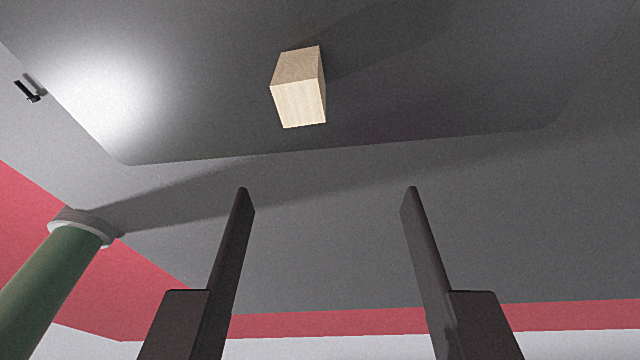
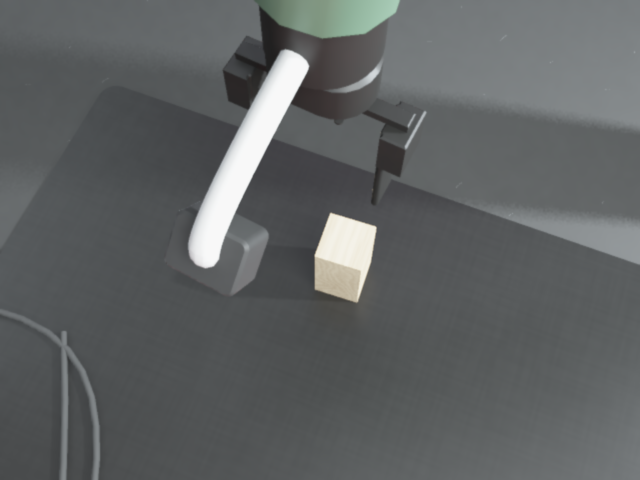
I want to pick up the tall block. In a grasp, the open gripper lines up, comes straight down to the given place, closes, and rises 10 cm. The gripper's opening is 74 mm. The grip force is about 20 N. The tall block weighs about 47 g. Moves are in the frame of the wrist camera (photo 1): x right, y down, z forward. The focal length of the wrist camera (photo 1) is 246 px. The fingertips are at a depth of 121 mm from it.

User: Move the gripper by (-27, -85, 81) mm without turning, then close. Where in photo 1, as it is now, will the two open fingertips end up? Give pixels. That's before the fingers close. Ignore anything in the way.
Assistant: (246, 89) and (335, 87)

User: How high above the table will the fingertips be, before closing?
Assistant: 38 mm

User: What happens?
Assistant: It's held firmly, and lifts cleanly.
